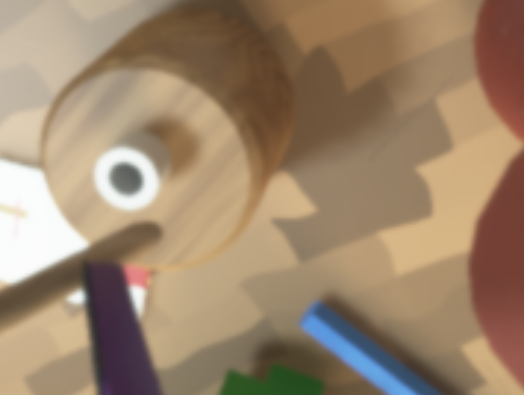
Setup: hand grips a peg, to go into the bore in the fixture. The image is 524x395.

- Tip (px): (154, 231)
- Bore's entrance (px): (126, 179)
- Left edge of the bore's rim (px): (107, 176)
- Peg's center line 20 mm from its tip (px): (70, 274)
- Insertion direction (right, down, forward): [0.39, -0.33, 0.86]
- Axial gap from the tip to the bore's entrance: 22 mm
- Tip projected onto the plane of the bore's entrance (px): (187, 182)

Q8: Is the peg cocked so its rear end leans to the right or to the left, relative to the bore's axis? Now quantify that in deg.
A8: 24.6° left

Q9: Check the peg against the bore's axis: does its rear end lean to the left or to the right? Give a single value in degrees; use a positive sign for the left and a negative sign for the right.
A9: 24.6
